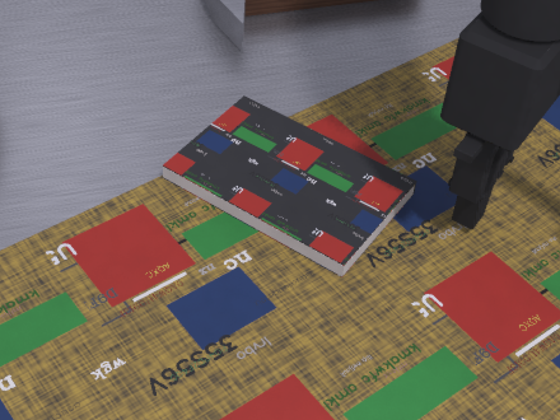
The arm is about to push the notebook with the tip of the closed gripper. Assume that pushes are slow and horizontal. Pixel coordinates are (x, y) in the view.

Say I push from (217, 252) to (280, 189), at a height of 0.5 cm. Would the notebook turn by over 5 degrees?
No
